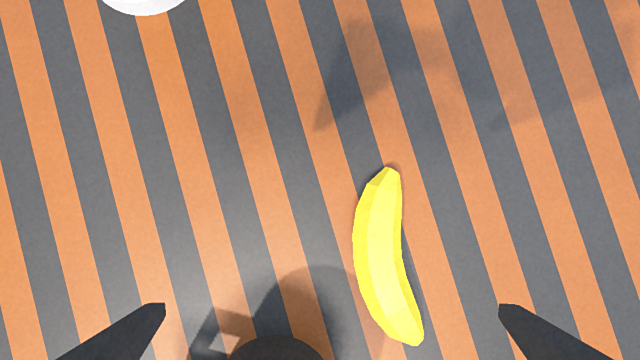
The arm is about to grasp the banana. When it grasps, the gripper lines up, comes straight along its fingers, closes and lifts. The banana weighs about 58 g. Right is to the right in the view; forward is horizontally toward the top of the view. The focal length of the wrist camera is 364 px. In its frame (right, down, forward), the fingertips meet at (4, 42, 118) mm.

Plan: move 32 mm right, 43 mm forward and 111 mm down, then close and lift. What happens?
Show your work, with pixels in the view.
Open fingertips: (291, 190) and (461, 190)
Their height above the table: 27 mm
Way in: clear.
Between the pads: nothing. They close 4 mm short of it.
Answer: The fingers miss it, and close on air.

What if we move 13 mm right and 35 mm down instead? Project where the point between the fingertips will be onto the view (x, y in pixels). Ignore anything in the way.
(359, 284)

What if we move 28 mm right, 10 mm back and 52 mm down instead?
(389, 298)

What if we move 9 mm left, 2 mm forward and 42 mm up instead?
(295, 357)

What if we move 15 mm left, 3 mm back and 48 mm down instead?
(296, 286)

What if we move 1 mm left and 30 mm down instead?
(327, 287)

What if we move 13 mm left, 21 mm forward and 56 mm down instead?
(302, 230)

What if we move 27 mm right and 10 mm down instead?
(407, 301)
